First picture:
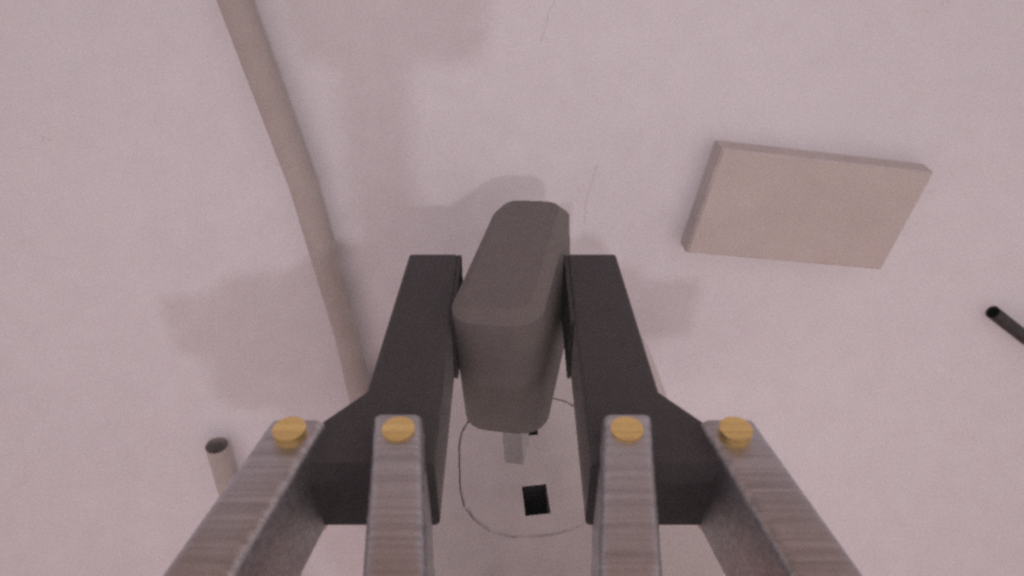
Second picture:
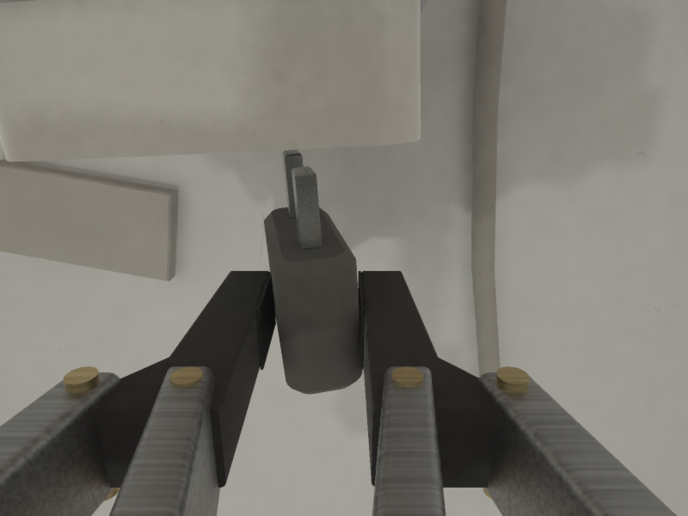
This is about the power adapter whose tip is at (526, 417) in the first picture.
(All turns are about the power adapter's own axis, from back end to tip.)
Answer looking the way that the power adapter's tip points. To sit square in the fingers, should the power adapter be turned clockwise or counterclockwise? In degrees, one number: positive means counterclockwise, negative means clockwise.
11
